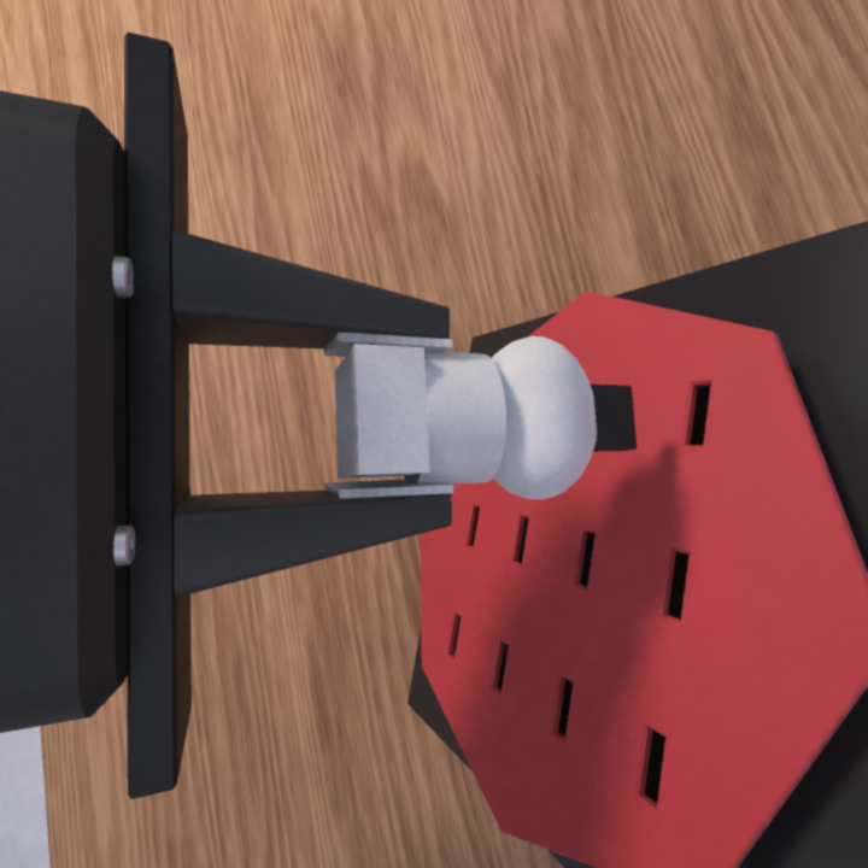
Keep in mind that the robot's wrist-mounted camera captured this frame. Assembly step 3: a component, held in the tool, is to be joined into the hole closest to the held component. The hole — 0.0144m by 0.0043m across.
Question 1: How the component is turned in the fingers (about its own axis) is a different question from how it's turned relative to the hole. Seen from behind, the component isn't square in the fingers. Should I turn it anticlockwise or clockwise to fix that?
clockwise

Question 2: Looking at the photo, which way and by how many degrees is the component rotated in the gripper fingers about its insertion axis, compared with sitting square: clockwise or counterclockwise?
counterclockwise, 6°

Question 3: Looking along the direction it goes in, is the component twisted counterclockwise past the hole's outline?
Yes.

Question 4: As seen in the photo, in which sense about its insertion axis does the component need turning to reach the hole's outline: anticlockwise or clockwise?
clockwise

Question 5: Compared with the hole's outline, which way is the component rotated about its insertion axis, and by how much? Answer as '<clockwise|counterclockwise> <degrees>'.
counterclockwise 6

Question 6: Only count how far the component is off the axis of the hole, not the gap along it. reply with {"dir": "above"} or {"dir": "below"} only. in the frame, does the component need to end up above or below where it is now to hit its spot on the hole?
{"dir": "above"}

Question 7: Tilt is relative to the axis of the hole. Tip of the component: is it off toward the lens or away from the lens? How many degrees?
Toward the lens, 4°

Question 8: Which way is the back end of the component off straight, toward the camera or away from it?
Away from the camera, by 4°.

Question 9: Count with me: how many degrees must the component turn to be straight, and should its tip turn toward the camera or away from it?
4 degrees, away from the camera.

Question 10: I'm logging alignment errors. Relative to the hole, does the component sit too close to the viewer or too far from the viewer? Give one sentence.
It sits too far from the viewer.

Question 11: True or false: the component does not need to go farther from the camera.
True

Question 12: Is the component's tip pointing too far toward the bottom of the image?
No
